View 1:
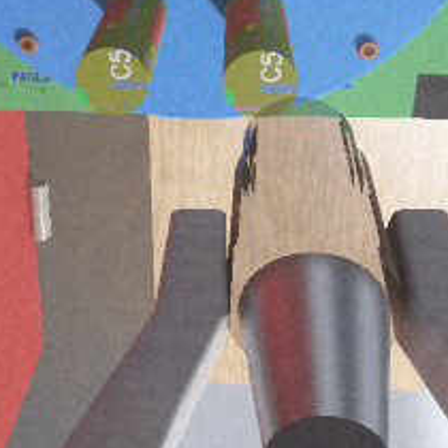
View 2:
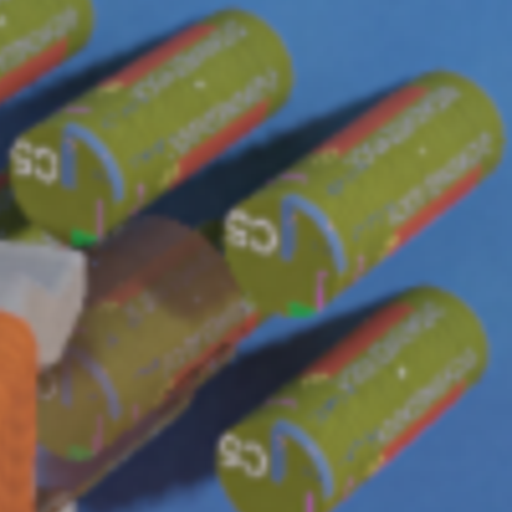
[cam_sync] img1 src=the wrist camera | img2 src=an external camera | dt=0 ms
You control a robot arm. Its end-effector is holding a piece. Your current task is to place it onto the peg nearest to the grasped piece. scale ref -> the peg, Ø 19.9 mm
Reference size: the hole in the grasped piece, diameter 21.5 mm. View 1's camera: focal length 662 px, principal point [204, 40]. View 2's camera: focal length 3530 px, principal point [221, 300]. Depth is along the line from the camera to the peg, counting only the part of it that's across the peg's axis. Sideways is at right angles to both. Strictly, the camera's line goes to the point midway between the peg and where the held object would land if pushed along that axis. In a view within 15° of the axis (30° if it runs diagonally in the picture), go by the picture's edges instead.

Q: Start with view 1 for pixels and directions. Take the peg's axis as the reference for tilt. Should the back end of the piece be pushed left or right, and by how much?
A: Right, 2.3°
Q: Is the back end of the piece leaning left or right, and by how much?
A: Left, 2.3°
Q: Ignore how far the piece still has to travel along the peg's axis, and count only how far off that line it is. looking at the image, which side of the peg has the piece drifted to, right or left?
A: right
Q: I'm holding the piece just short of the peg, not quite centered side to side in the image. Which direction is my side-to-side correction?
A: Leftward.
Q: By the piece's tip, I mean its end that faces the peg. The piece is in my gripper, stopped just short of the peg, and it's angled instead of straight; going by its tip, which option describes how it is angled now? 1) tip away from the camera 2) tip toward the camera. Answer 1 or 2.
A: 1
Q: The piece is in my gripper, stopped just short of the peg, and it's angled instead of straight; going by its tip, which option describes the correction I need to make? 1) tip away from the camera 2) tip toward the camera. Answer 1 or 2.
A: 2
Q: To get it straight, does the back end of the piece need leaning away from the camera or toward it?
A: Away from the camera
